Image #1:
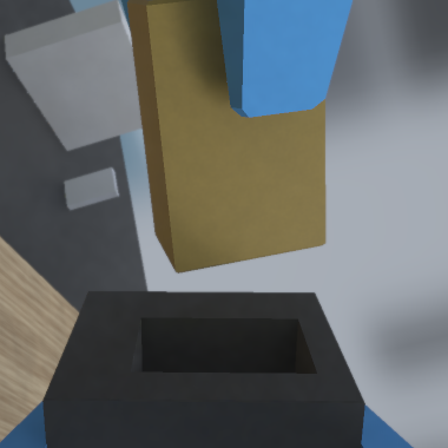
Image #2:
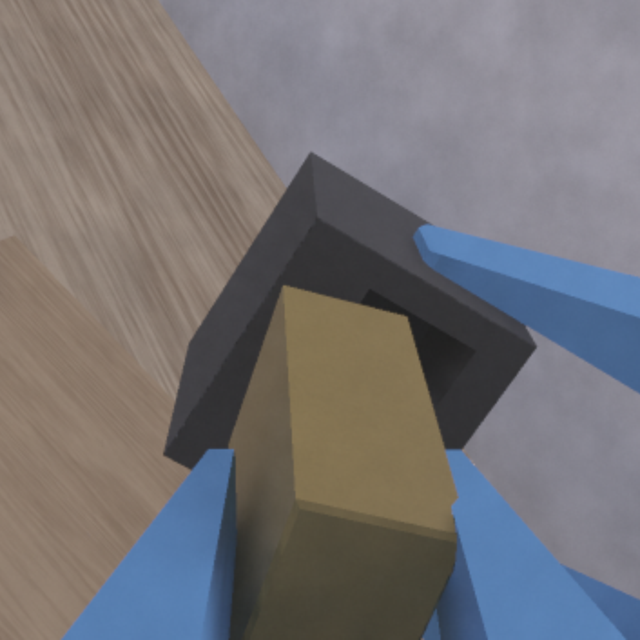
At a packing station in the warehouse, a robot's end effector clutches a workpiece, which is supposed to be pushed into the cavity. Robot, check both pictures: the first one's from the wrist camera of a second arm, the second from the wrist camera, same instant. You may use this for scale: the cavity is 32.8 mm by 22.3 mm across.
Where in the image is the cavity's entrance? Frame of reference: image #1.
(221, 343)
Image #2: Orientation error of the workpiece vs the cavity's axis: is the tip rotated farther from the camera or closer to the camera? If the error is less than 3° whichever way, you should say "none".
Closer
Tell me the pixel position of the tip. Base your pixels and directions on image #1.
(236, 241)
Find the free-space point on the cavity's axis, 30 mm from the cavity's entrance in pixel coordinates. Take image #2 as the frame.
(389, 489)
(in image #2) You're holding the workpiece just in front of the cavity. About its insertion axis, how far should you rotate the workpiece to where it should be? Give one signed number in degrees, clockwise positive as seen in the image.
+15°
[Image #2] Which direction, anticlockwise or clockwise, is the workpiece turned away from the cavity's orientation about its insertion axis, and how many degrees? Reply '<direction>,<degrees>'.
anticlockwise,15
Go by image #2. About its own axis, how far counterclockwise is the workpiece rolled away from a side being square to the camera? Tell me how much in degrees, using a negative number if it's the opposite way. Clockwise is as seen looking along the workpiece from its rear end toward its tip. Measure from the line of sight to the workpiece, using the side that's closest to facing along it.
-23
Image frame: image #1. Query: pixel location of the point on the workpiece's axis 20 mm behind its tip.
(230, 147)
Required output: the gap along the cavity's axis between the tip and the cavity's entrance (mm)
16
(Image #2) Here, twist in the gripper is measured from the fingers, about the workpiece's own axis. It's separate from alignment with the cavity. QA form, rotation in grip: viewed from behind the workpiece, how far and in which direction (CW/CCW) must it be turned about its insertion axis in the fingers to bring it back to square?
18° CCW
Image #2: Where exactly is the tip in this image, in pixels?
(315, 380)
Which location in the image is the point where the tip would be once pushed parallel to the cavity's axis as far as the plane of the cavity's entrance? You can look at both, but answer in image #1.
(234, 311)
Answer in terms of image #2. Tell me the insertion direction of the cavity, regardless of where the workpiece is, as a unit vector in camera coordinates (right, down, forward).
[-0.02, -0.26, 0.97]
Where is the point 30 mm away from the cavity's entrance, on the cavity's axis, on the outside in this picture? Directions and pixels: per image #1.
(224, 191)
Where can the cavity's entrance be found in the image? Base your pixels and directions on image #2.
(372, 393)
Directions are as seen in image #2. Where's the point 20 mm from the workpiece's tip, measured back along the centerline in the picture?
(323, 462)
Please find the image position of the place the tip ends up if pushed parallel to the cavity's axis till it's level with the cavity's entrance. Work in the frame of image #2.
(312, 338)
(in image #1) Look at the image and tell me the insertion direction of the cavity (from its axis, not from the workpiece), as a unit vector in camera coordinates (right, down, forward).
[0.00, 0.95, 0.31]
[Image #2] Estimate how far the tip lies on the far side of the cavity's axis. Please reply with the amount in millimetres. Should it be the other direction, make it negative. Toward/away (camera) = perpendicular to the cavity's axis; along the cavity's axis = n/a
-12
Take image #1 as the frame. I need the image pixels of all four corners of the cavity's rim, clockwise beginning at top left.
(141, 317), (298, 318), (317, 373), (130, 371)
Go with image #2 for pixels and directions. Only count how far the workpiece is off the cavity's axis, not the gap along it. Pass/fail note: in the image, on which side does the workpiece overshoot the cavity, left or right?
Left
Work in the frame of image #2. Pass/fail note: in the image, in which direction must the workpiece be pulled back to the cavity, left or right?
Right
